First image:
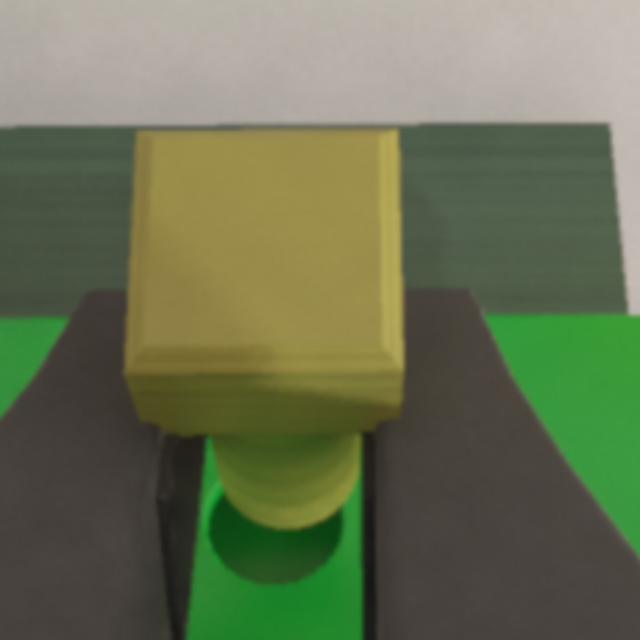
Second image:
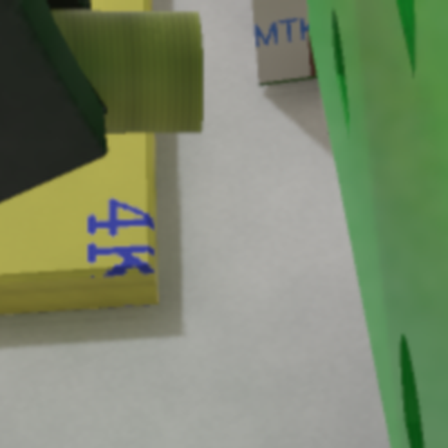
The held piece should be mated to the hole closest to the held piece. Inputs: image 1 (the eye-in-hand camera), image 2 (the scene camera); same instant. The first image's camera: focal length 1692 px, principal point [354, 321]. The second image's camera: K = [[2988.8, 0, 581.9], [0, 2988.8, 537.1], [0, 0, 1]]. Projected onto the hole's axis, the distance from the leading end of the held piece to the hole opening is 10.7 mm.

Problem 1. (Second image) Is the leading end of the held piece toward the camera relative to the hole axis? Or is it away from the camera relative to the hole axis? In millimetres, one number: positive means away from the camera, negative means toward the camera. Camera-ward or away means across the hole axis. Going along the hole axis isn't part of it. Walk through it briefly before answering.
The second image: tip at [198, 73], hole at [340, 75]
The first image: tip at [288, 459], hole at [274, 518]
Let g be the gap along the axis, d the offset away from the second image's camera, and s the offset downward in the second image
s ≈ -1.2 mm
In the second image it looks 10.8 mm out along the axis: 1.0 g + 0.07 d = 10.8
In the first image it looks 1.4 mm across the axis (right is positive): 0.87 d - 0.5 s = 1.4
Solving: g = 10.7 mm, d = 0.9 mm
=> 0.9
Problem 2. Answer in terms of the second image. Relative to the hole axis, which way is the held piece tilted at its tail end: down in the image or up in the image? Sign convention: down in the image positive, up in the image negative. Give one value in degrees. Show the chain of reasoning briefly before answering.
Tip at [198, 73]
10 mm back along its center line: [66, 73]
If it were straight, that would be at [67, 87]
The difference has a component of 13.1 px up in the image
At about 13.35 px/mm, that's 13.1 / 13.35 = 1.0 mm
Its tail end leans asin(1.0 / 10) = 6° that way, so its tip points down in the image
=> -6
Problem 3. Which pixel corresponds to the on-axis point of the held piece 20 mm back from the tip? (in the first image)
[275, 342]
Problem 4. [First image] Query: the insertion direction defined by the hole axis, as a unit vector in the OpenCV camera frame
[0.01, 0.50, 0.86]
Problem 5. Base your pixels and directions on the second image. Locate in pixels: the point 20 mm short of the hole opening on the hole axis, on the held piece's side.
[78, 101]
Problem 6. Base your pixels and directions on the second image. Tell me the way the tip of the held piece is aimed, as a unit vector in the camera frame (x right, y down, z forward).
[0.98, -0.03, 0.21]
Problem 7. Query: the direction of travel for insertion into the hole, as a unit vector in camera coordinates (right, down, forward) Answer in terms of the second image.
[0.98, -0.12, 0.13]
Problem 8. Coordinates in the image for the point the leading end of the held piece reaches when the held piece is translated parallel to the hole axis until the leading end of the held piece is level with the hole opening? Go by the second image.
[338, 59]
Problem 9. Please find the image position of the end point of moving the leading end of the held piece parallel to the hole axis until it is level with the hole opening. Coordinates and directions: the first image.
[294, 523]
